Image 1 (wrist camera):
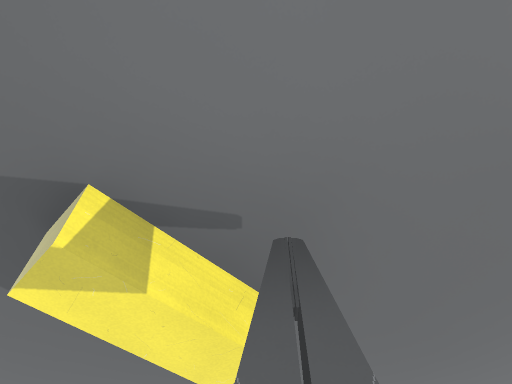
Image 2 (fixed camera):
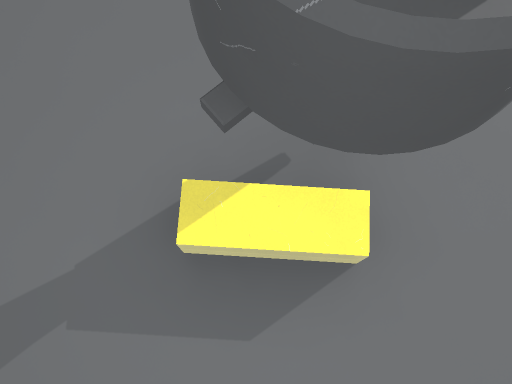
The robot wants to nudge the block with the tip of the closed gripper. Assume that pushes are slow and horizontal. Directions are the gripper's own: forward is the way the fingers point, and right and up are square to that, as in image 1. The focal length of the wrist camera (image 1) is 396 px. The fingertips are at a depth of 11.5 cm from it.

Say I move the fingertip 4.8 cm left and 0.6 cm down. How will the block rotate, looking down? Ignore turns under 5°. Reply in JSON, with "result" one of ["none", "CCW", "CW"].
{"result": "CCW"}

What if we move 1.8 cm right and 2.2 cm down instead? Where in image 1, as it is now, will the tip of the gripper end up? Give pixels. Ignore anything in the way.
[340, 292]

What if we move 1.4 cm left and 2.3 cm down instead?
[239, 296]

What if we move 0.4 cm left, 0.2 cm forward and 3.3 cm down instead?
[269, 310]
